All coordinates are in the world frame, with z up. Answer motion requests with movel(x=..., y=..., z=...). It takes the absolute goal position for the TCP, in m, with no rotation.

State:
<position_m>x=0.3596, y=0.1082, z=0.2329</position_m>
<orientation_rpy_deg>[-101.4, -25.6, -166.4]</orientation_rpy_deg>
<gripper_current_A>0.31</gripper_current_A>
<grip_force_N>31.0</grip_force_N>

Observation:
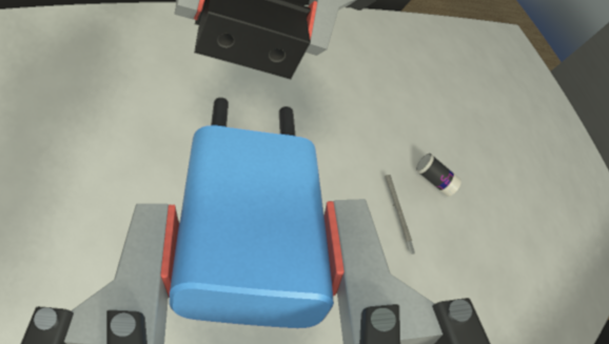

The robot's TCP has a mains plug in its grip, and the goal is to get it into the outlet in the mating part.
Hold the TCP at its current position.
movel(x=0.3596, y=0.1082, z=0.2329)
